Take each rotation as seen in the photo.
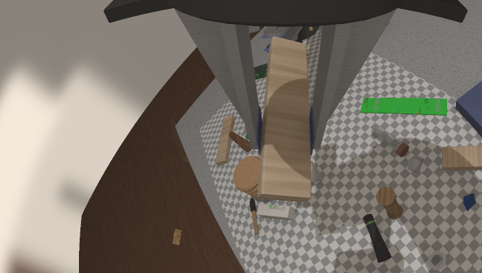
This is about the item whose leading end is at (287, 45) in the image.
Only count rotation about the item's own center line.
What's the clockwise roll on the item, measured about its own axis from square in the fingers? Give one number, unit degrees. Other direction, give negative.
+16.7
